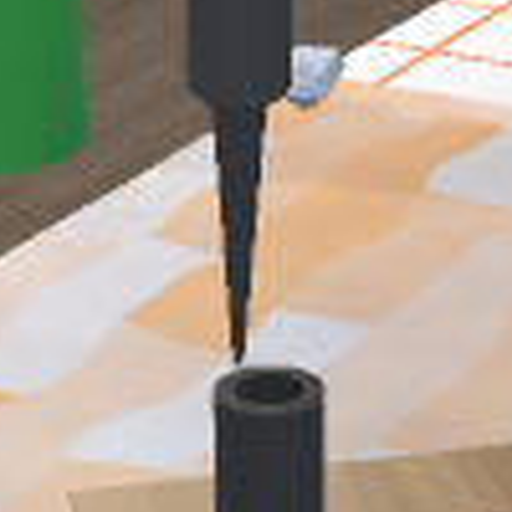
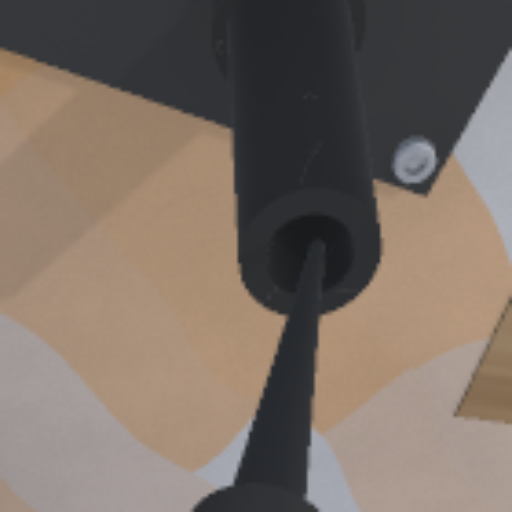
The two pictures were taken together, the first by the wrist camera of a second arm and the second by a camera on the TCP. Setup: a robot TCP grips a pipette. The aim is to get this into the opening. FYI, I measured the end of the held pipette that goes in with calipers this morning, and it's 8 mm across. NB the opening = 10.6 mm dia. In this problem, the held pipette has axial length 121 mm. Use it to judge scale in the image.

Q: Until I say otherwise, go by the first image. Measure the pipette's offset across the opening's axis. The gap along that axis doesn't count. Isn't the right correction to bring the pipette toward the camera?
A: No

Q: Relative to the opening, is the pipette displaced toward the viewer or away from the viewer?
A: Toward the viewer

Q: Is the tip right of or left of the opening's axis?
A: left

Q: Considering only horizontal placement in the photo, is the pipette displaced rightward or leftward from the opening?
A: It's displaced leftward.

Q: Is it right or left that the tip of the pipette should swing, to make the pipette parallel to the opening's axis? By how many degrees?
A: 1 degree right

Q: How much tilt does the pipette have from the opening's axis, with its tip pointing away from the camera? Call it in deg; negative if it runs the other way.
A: +11

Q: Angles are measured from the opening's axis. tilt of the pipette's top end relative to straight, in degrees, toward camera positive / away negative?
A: +11°
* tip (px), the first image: [238, 363]
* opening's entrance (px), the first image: [269, 389]
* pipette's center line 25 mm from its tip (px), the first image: [238, 222]
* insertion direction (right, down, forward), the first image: [0.02, 0.89, 0.45]
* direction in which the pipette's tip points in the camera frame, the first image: [0.01, 0.79, 0.61]
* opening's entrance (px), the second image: [309, 256]
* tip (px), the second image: [317, 246]
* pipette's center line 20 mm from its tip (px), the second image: [295, 357]
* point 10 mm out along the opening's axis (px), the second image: [315, 312]
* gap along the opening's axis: 5.2 mm
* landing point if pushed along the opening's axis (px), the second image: [314, 217]
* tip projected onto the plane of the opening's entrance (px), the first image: [238, 394]

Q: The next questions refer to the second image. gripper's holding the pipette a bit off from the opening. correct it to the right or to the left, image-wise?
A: to the left

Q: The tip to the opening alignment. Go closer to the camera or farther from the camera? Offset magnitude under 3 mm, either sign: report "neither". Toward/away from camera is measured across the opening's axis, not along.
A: farther
